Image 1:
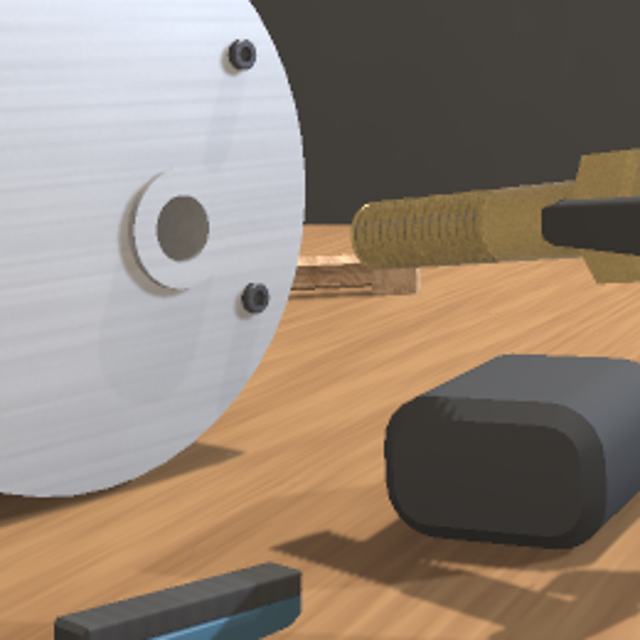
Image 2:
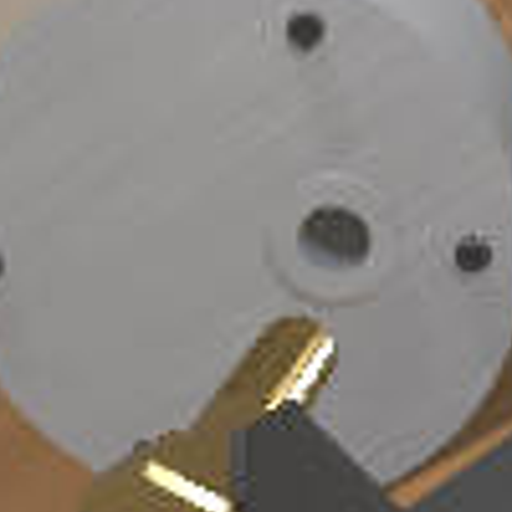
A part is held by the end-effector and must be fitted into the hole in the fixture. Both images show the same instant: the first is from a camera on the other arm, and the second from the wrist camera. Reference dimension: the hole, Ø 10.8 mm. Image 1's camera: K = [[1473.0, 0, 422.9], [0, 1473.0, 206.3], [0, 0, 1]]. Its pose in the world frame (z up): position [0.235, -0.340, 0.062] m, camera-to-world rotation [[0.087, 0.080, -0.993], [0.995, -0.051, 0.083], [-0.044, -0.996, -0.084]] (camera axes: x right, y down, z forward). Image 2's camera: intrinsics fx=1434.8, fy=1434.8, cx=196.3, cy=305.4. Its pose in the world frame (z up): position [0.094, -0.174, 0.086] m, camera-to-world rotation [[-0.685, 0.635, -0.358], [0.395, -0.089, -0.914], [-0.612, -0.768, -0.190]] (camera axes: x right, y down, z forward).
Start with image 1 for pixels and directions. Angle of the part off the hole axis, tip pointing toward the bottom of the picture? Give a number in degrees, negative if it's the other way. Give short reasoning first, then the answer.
Tip at (374, 236)
20 mm back along its center line: (477, 227)
If it were straight, that would be at (482, 241)
The difference has a component of 13.8 px toward the top of the picture
At about 7.49 px/mm, that's 13.8 / 7.49 = 1.8 mm
Its tail end leans asin(1.8 / 20) = 5° that way, so its tip points toward the bottom of the picture
So: 5
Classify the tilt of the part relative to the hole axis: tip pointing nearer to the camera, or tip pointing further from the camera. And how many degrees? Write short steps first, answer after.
Tip at (374, 236)
20 mm back along its center line: (477, 227)
If it were straight, that would be at (482, 241)
The difference has a component of 5.6 px nearer to the camera
At about 4.74 px/mm, that's 5.6 / 4.74 = 1.2 mm
Its tail end leans asin(1.2 / 20) = 3° that way, so its tip points further from the camera
So: 3° further
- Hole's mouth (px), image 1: (183, 228)
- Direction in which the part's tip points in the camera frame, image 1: [-0.71, 0.07, 0.70]
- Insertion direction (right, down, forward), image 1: [-0.75, -0.02, 0.66]
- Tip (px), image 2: (298, 350)
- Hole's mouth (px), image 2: (333, 240)
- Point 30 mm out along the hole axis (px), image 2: (302, 322)
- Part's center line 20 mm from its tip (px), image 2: (252, 417)
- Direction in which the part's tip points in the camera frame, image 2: [0.32, -0.34, 0.88]
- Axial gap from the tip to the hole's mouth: 40.5 mm
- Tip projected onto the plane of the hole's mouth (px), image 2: (342, 234)
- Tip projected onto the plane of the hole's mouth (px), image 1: (191, 227)
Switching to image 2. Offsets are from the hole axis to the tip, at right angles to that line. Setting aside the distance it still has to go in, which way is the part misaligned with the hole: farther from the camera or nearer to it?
Nearer
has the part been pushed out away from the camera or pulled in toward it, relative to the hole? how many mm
pulled in toward the camera, 1.4 mm
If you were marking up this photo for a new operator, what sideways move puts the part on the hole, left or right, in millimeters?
Left, 0.8 mm
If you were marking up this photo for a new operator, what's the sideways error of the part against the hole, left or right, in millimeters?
Right, 0.8 mm
